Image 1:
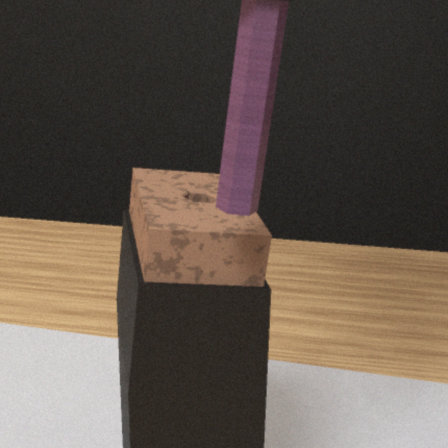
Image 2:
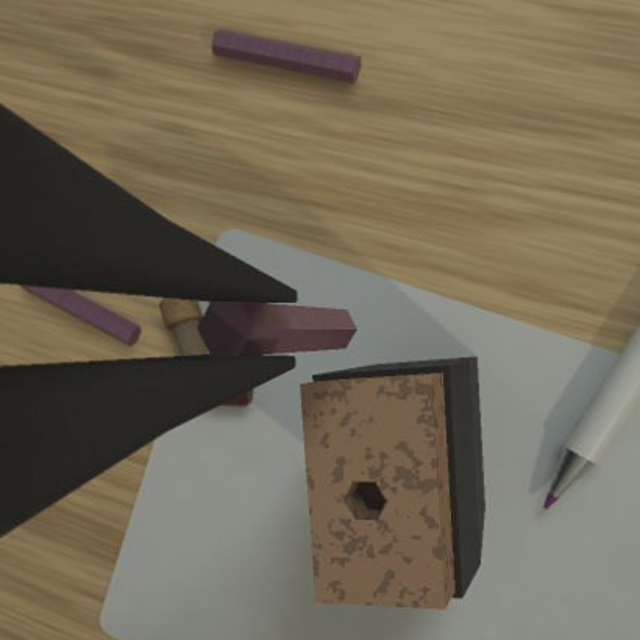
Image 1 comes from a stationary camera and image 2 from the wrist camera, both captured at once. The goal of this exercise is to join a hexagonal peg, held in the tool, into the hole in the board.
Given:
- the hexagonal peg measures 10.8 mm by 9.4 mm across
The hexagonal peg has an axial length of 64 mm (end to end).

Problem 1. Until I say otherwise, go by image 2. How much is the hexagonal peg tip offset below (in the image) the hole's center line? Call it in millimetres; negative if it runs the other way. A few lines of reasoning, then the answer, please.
Leading end at [335, 329], hole at [364, 501]
Gap along the axis ≈ 11.5 mm
Pushed straight in, it lands at [349, 329]
Its miss has a component of 168.3 px toward the top of the picture
Scale that way ≈ 3.87 px/mm
Offset = 168.3 / 3.87 = 43.5 mm
Answer: -43.5
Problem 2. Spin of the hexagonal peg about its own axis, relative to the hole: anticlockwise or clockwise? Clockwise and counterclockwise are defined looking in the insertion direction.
clockwise
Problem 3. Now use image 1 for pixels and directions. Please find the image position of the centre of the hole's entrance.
[200, 196]
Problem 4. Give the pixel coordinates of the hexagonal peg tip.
[236, 209]
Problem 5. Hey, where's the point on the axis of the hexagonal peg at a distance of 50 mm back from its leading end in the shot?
[264, 4]
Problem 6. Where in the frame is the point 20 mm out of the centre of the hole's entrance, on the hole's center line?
[208, 134]
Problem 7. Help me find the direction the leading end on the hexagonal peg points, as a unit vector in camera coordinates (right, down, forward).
[-0.12, 0.92, 0.37]
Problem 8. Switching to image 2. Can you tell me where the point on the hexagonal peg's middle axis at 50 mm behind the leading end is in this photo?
[255, 328]
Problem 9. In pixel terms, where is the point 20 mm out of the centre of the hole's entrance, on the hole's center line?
[341, 517]
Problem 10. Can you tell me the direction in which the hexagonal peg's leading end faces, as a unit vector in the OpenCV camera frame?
[0.41, -0.12, 0.90]
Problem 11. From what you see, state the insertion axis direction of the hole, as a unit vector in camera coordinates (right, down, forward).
[0.41, -0.11, 0.90]
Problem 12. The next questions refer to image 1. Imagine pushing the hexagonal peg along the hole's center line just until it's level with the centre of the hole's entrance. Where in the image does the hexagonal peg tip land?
[230, 250]
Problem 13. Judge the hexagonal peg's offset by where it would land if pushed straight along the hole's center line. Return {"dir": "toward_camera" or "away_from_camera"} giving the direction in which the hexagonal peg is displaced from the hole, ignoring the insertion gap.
{"dir": "toward_camera"}
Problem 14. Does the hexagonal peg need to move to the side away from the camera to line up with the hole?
Yes
